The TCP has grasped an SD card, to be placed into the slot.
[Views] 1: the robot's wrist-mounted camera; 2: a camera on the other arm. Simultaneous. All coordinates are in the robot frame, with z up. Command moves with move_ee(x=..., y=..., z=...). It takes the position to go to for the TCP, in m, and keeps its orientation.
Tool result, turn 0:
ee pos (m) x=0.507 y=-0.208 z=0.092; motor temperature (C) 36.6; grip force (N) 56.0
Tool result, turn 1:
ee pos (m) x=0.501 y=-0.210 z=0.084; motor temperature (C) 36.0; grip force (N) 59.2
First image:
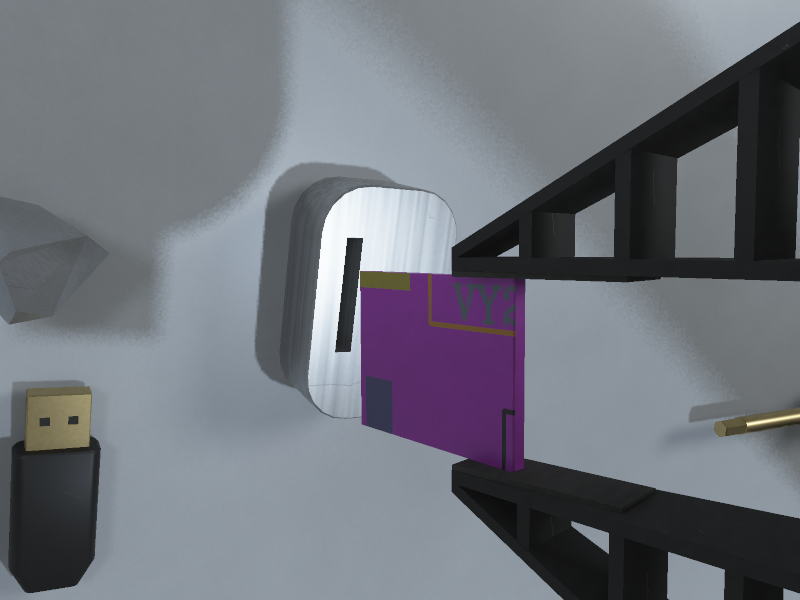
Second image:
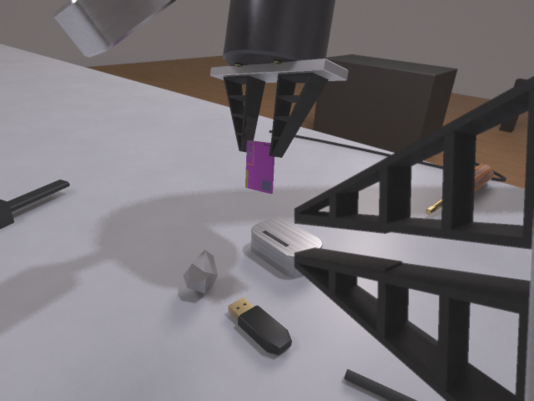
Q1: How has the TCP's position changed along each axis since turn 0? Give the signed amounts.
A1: x=-0.006 y=-0.002 z=-0.008

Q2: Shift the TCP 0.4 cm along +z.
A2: move_ee(x=0.501, y=-0.210, z=0.088)
